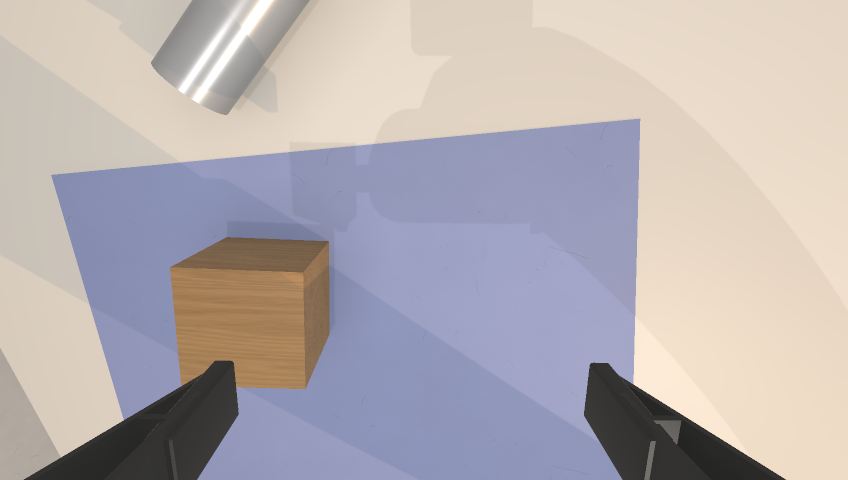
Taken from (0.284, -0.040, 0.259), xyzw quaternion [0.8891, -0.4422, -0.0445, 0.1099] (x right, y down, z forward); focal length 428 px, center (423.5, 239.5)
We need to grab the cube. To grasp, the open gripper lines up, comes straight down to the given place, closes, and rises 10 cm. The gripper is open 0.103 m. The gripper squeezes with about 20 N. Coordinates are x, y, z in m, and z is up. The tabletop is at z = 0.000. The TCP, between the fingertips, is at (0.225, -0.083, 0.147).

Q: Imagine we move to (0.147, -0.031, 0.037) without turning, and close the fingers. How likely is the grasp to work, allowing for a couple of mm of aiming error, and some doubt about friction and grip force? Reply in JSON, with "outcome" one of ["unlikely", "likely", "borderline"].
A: {"outcome": "likely"}

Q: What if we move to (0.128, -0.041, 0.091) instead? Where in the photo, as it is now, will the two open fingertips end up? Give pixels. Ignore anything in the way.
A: (90, 423) and (323, 423)

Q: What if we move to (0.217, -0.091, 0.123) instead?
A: (271, 379) and (560, 380)

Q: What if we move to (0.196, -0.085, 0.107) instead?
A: (244, 387) and (504, 388)
